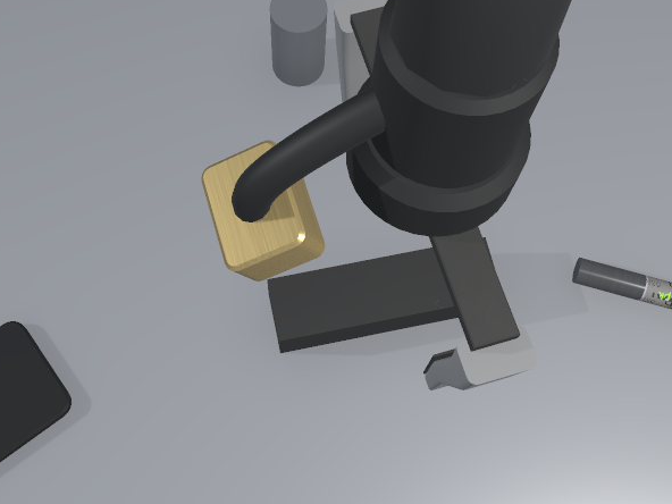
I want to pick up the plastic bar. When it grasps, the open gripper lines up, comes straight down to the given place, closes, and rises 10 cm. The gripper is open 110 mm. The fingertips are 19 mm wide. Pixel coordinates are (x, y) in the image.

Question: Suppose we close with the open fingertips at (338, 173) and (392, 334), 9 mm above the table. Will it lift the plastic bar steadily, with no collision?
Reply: Yes
